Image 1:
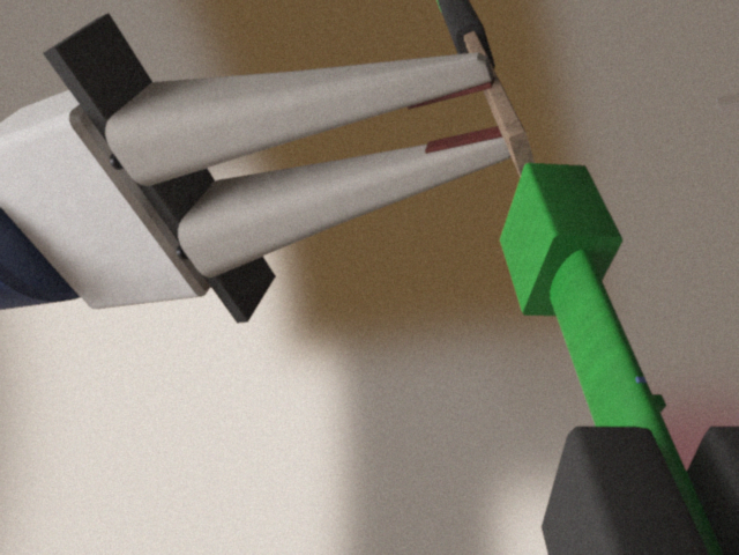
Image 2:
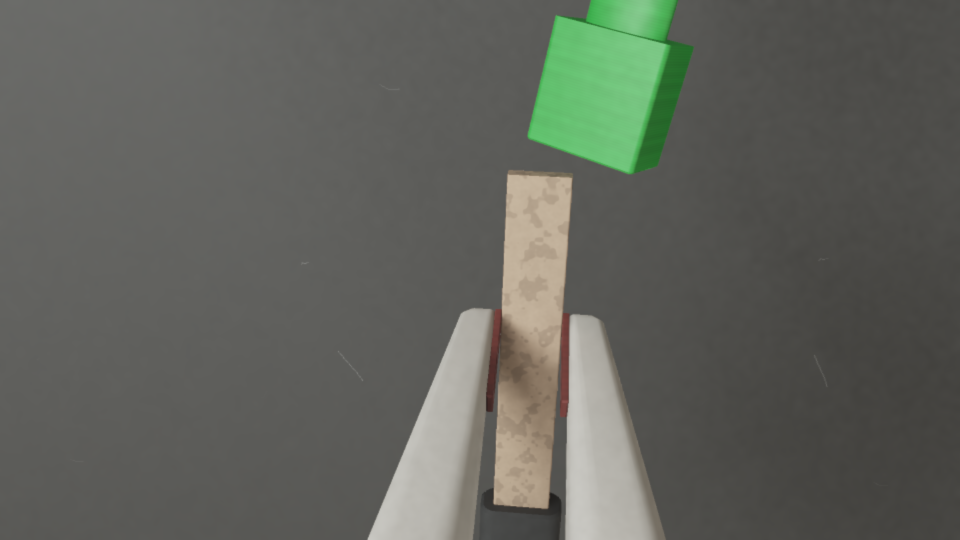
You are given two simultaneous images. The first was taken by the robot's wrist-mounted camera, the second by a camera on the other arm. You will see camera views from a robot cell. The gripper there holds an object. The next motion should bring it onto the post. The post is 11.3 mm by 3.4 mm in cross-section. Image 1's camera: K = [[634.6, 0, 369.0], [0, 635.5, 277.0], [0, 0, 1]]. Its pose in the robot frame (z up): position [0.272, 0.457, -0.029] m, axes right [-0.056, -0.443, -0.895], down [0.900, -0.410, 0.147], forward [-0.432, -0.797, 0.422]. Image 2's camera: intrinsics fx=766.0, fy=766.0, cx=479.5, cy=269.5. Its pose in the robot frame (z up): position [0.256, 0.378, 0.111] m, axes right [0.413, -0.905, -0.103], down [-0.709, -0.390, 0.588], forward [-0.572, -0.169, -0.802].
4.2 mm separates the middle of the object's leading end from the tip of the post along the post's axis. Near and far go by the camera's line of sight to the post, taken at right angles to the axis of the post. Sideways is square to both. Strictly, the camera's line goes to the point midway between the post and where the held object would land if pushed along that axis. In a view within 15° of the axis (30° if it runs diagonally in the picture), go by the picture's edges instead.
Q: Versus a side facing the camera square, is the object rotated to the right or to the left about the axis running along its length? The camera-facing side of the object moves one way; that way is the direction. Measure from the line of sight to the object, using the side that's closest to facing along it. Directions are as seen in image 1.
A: right
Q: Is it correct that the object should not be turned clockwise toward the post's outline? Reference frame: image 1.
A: Yes
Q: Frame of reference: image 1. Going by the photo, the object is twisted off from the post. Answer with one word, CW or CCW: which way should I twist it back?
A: CCW
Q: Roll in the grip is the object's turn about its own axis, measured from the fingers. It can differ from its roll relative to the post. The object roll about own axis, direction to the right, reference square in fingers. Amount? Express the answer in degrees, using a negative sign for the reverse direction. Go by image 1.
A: 5
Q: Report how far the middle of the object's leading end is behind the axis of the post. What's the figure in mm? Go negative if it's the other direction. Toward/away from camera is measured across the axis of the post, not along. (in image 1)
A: 8.6
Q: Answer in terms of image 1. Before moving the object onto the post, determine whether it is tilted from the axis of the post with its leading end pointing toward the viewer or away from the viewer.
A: toward
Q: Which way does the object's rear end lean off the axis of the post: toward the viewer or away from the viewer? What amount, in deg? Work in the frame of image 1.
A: 10° away
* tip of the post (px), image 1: (524, 159)
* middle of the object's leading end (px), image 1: (540, 204)
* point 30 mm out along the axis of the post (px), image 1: (563, 242)
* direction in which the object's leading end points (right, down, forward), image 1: [-0.06, -0.72, 0.69]
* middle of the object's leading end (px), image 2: (592, 152)
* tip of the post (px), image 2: (540, 173)
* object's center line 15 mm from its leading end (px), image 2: (615, 65)
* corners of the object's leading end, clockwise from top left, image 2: (525, 137), (558, 132), (658, 167), (631, 175)
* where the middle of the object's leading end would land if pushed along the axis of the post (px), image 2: (590, 176)
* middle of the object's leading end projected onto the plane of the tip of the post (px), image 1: (536, 194)
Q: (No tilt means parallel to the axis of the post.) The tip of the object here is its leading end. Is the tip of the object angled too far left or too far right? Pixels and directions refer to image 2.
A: Too far left
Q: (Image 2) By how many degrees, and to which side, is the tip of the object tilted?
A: 10° to the left
